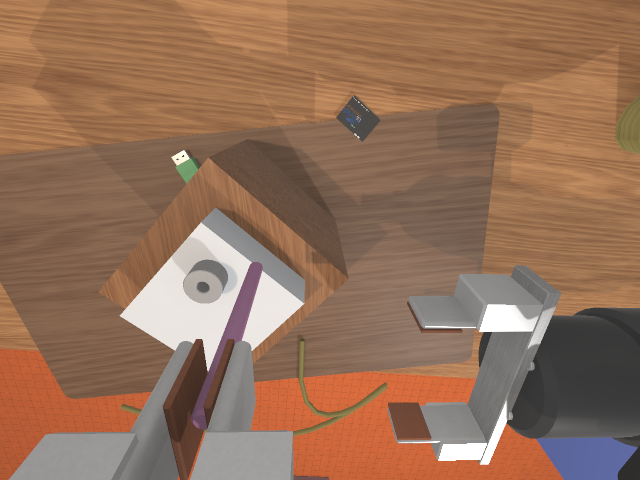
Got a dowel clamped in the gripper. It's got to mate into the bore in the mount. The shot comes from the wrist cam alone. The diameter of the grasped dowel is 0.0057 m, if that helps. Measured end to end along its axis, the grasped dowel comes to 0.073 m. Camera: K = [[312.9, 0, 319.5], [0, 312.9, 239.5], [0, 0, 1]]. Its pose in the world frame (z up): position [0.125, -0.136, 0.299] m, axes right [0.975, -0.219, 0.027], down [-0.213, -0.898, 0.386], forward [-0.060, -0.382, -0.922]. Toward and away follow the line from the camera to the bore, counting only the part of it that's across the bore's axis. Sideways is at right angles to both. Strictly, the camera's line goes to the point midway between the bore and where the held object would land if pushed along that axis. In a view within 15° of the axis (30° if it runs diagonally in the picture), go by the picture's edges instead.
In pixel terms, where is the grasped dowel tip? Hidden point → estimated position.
[256, 267]

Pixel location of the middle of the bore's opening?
[202, 287]

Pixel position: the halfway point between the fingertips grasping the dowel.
[219, 372]

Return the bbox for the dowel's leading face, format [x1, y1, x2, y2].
[251, 262, 261, 271]

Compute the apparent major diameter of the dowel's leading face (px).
10 px

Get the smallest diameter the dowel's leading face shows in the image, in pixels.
9 px

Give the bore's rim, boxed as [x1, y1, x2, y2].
[196, 282, 208, 293]

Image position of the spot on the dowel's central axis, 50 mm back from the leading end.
[228, 347]

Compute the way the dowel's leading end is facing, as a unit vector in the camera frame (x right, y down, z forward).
[-0.04, -0.37, 0.93]

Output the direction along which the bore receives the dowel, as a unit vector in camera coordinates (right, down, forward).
[-0.03, -0.39, 0.92]

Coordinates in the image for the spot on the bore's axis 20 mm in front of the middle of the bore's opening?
[188, 310]

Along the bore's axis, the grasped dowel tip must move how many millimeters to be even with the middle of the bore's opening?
23 mm

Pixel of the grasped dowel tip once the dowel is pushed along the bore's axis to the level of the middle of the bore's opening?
[263, 245]

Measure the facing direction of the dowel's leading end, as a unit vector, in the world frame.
[-0.01, -0.02, -1.00]

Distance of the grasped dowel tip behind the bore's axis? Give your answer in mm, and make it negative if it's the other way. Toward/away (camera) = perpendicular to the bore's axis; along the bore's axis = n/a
-36

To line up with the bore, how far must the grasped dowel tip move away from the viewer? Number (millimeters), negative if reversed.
+36

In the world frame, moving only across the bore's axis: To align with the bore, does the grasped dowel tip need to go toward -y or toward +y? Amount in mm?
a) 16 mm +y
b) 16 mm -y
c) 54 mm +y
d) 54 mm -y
b

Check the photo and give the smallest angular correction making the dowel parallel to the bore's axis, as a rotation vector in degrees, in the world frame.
[1, -1, 0]

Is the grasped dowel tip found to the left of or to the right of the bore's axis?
Right

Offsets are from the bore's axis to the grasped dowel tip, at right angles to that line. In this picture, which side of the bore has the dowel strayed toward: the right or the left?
It has strayed toward the right.

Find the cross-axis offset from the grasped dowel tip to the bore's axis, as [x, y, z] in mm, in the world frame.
[-37.5, -15.6, 0.0]
